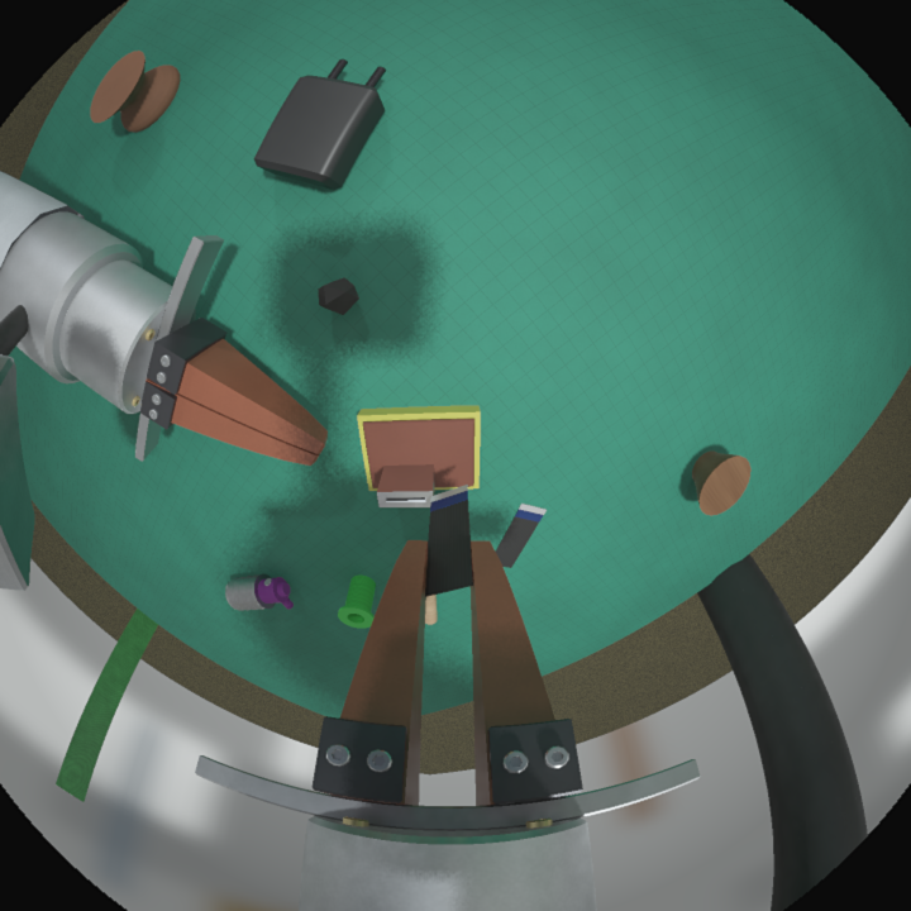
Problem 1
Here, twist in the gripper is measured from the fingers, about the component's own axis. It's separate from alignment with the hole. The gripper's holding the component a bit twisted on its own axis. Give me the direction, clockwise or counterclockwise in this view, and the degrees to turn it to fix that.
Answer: Clockwise, 24°
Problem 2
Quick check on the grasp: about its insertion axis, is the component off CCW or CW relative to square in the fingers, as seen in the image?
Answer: CCW
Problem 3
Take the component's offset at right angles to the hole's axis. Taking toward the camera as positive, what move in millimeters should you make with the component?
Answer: -8 mm
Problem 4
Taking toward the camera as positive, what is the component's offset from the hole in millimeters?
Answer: 8 mm
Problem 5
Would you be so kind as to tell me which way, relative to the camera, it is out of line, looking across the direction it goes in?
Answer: Toward the camera
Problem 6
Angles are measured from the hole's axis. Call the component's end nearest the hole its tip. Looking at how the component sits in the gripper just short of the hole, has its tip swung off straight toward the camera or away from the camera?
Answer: Its tip has swung 2° toward the camera.
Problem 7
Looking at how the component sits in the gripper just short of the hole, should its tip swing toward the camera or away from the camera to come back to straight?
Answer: Its tip should swing 2° away from the camera.
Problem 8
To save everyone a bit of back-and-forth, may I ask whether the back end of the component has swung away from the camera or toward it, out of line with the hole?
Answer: Away
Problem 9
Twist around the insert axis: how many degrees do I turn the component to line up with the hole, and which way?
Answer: 22°, clockwise
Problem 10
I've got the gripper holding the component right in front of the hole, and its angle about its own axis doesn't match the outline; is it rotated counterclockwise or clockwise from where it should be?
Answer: It's rotated 22° counterclockwise from where it should be.
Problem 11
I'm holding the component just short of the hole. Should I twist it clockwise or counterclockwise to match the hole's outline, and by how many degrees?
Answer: Clockwise, 22 degrees.
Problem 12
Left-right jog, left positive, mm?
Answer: 19 mm
